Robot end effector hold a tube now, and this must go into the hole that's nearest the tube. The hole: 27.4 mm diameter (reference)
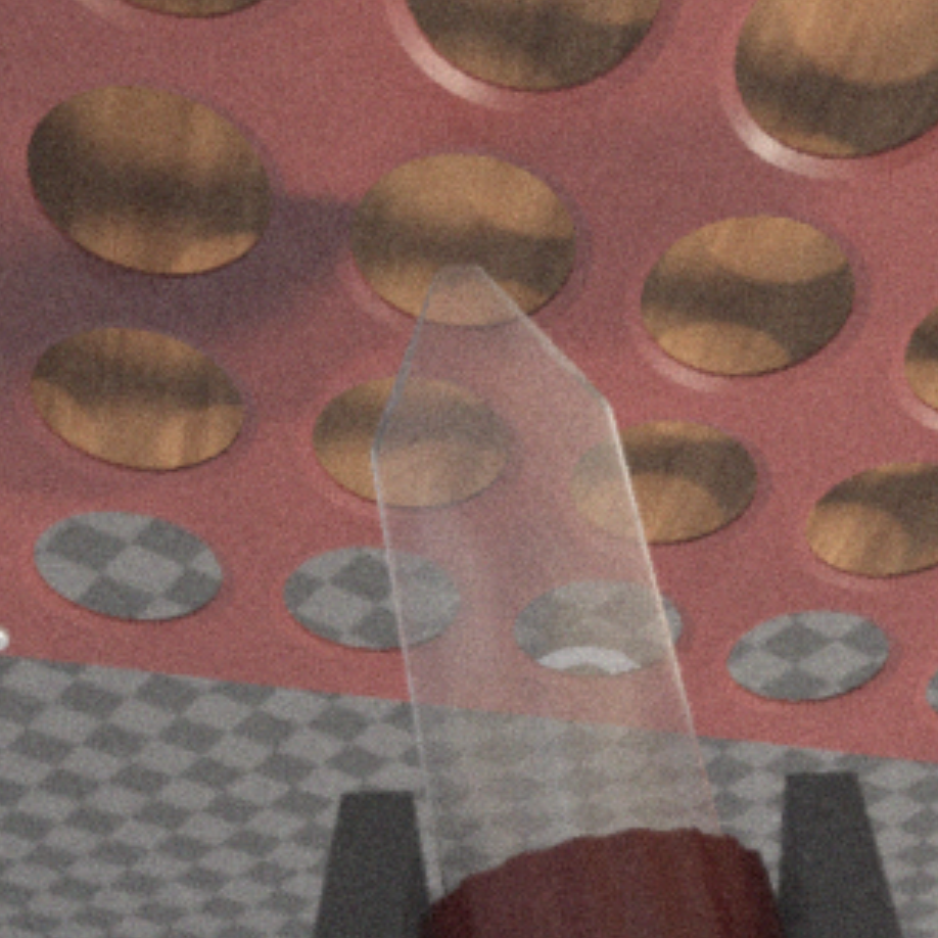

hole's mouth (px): [463, 253]
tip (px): [459, 284]
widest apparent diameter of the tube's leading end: 58 px
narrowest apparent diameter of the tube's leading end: 41 px
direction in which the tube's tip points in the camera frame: [-0.21, -0.85, 0.48]
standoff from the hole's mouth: 12.4 mm
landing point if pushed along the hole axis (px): [460, 211]
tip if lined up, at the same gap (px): [462, 325]
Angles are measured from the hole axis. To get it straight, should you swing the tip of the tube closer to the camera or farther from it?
farther
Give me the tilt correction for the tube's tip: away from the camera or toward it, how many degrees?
Away from the camera, 3°
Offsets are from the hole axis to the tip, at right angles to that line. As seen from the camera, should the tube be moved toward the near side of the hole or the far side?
far
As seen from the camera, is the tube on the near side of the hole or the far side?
near
